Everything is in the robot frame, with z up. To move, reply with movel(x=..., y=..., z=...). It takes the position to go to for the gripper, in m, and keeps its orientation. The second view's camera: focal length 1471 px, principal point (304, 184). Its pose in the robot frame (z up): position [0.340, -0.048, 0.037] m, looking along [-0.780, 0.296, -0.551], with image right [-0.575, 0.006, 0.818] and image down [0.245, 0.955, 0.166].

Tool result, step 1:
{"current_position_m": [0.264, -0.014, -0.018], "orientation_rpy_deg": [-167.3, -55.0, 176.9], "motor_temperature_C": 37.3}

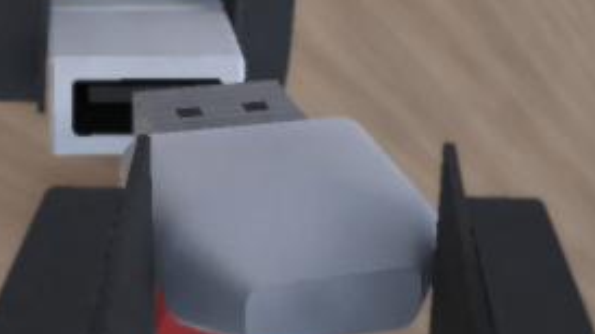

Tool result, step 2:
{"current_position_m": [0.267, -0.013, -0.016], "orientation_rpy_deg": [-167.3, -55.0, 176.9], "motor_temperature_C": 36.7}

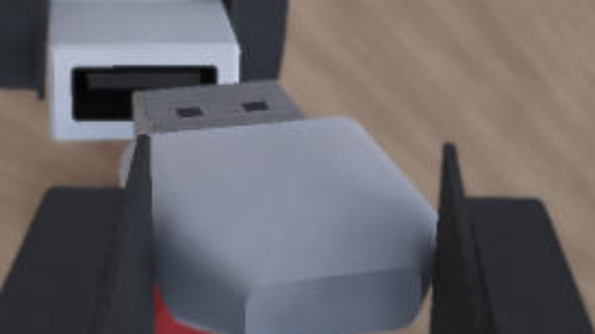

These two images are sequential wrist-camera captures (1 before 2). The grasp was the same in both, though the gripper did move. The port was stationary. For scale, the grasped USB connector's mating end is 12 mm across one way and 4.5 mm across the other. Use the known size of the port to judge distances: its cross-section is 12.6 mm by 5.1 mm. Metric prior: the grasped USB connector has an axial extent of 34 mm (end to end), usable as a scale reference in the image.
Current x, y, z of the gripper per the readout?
[0.267, -0.013, -0.016]
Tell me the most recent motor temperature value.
36.7 C
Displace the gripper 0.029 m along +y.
movel(x=0.267, y=0.016, z=-0.016)
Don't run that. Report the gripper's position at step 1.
[0.264, -0.014, -0.018]
